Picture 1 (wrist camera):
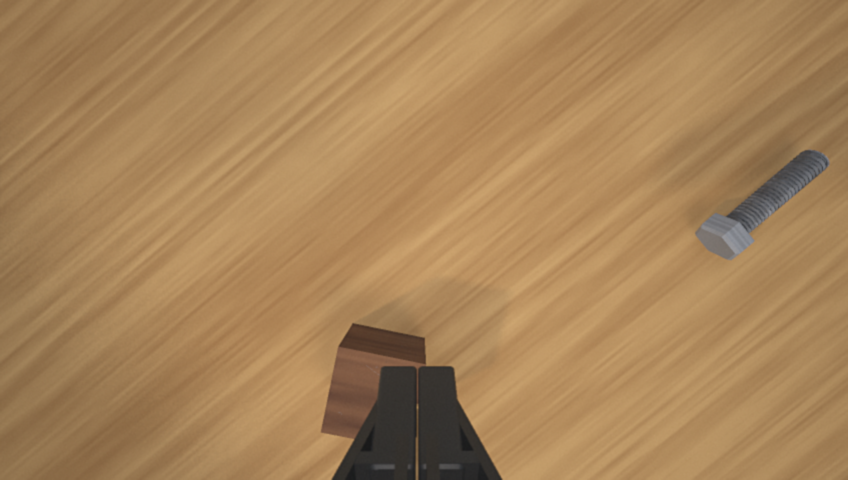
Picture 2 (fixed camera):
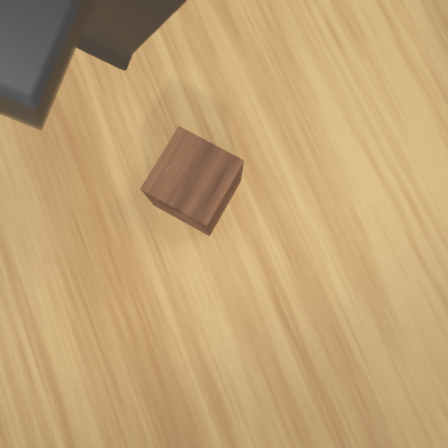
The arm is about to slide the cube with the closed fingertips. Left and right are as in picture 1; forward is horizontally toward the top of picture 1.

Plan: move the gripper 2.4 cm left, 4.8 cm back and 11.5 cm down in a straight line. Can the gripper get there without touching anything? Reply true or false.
false
